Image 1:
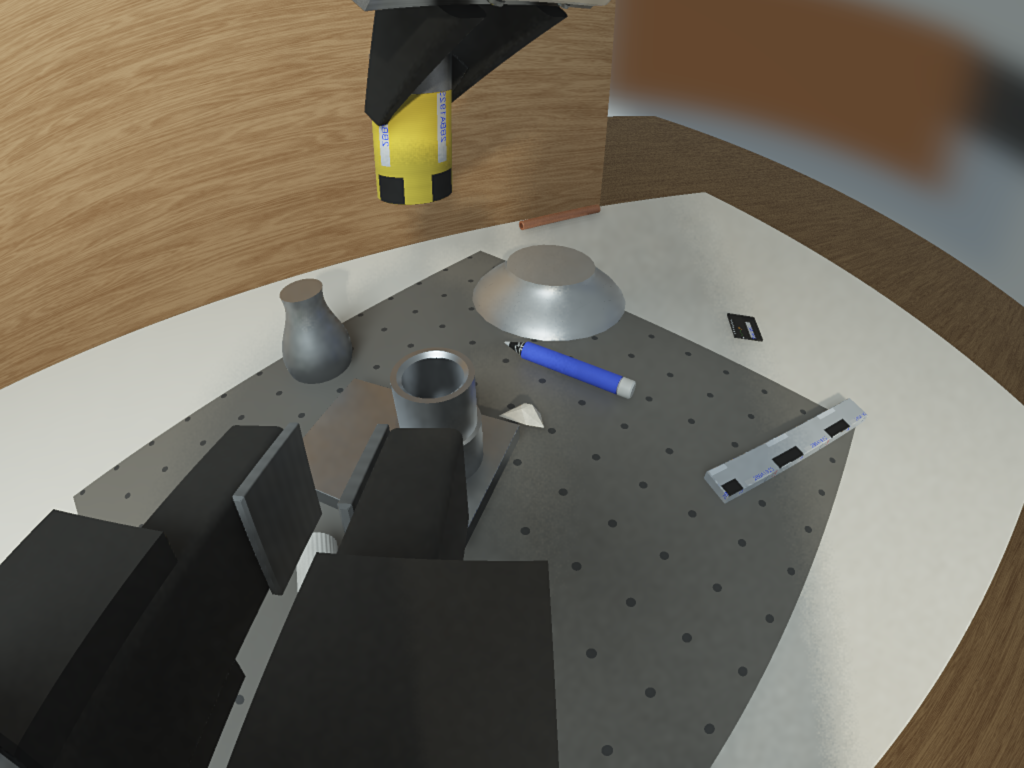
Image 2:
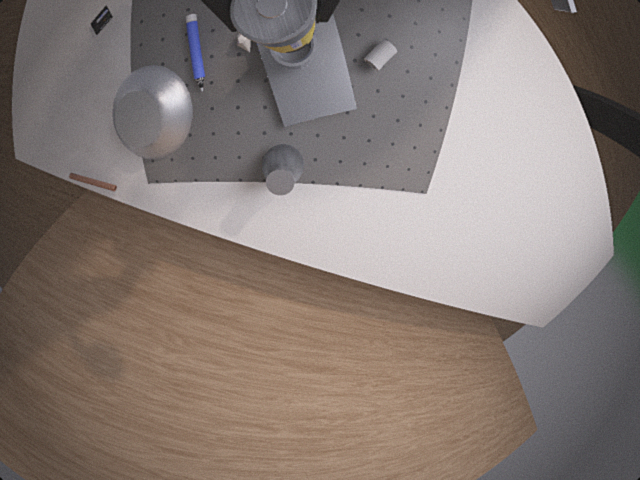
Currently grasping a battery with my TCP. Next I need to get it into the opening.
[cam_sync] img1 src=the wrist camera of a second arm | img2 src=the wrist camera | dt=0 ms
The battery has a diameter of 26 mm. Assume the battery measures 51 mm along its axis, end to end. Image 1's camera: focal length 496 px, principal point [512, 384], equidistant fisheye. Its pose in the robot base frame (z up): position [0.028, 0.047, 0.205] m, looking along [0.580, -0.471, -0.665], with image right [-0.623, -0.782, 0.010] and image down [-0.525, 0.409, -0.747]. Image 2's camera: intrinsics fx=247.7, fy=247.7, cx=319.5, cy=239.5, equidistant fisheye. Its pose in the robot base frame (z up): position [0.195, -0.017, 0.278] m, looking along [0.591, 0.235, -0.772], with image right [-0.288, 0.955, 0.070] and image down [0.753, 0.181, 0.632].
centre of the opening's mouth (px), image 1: [432, 373]
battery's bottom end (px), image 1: [415, 193]
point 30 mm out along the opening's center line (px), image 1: [425, 316]
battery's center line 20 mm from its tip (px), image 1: [412, 137]
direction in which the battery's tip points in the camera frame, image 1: [-0.03, 0.77, 0.64]
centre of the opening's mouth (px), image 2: [293, 44]
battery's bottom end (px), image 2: [287, 29]
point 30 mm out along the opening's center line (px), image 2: [292, 40]
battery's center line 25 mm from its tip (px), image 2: [281, 19]
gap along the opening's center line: 81.4 mm
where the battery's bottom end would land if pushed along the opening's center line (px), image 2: [292, 44]
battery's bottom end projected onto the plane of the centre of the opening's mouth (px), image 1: [433, 373]
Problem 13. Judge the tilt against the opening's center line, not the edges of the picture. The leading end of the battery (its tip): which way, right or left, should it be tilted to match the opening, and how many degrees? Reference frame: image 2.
Left, 2°
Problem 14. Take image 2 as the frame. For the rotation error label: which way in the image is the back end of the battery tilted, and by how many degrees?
Left, 2°
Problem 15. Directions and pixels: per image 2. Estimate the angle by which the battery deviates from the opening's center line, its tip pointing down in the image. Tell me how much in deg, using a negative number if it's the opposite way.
0
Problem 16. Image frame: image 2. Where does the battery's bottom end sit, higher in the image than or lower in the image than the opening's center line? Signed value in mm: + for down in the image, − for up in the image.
-0.2
